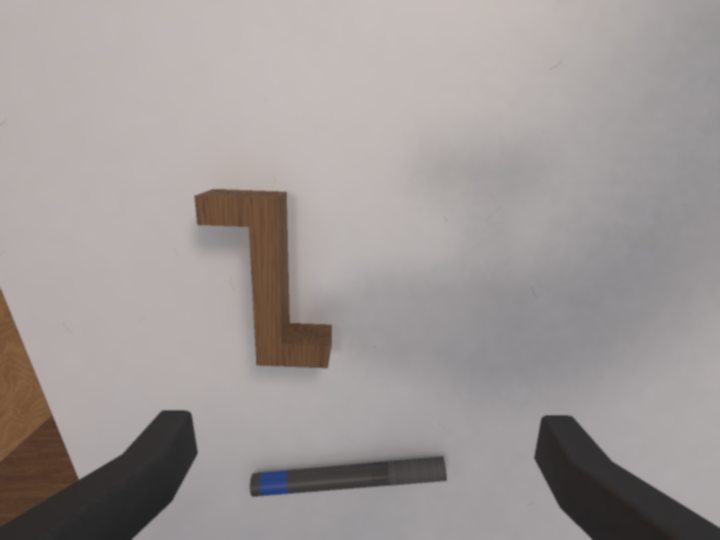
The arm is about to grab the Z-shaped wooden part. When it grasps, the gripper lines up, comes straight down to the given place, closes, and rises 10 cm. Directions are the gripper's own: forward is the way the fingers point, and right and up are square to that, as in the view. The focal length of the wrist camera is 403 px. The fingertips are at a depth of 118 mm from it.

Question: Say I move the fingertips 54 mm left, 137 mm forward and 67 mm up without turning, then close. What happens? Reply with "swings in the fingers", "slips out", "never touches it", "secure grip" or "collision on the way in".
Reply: never touches it

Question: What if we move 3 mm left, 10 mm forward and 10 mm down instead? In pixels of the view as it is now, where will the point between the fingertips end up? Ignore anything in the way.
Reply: [355, 440]

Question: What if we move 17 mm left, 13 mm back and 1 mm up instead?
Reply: [301, 465]
